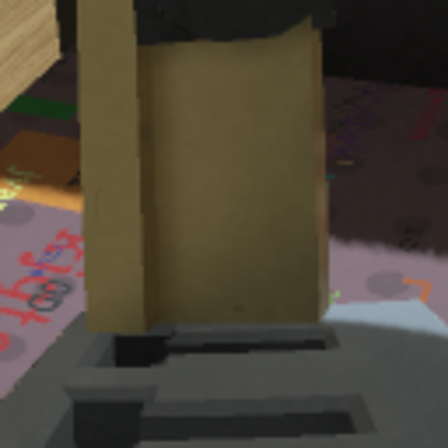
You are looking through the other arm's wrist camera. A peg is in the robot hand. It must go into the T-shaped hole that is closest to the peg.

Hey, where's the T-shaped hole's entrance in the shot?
(213, 342)
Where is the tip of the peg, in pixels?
(219, 315)
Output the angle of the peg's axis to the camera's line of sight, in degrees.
81°
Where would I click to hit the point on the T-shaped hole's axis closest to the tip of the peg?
(212, 323)
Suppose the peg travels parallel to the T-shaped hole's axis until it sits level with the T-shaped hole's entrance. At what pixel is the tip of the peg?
(219, 333)
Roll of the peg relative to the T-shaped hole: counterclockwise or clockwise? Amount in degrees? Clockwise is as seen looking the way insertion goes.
Clockwise, 9°
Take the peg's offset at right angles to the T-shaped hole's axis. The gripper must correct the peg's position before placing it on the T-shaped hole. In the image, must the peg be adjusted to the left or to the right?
To the left
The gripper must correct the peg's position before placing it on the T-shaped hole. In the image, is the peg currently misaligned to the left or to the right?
To the right
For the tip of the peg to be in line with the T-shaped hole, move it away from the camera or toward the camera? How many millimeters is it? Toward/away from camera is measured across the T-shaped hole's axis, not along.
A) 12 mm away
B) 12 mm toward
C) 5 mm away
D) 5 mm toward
D
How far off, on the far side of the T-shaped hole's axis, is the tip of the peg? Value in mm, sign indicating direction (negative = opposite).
5
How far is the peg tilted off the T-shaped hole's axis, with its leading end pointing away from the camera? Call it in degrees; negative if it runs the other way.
1
